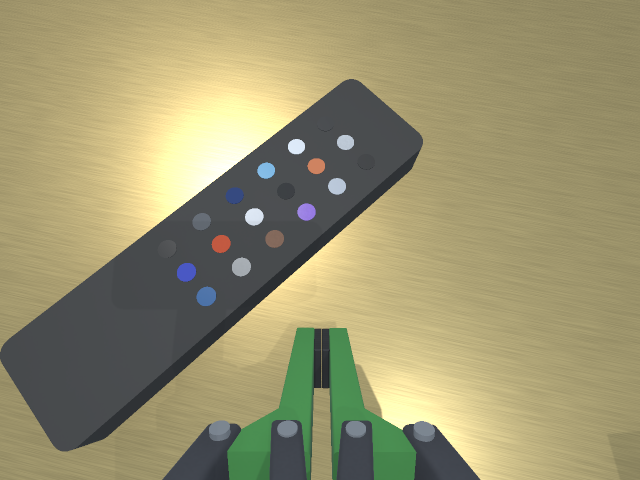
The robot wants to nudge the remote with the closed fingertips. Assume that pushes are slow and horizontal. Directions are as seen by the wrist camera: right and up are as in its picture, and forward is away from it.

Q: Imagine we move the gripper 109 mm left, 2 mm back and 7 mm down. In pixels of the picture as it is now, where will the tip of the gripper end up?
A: [13, 366]

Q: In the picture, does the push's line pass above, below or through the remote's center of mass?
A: Below it

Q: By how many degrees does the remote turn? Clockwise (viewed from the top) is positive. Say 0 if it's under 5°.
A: 21

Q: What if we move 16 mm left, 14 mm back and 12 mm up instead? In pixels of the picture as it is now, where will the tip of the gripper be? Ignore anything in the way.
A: [270, 321]

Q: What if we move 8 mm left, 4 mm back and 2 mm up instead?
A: [299, 344]
